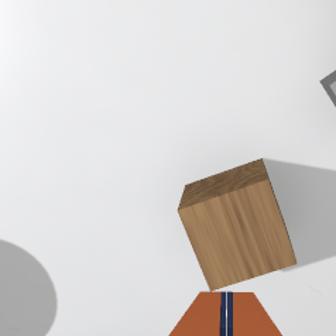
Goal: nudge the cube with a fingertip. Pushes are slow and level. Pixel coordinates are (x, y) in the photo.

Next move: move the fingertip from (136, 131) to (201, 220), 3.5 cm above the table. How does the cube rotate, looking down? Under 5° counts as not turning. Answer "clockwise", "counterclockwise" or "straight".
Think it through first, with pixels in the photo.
In the photo, it goes mostly down.
The center of mass is at (237, 221). Projected to the push's height, it's at (237, 226).
The push's line passes left of the center of mass.
Pushing down, left of the center of mass, turns it counterclockwise.
Answer: counterclockwise
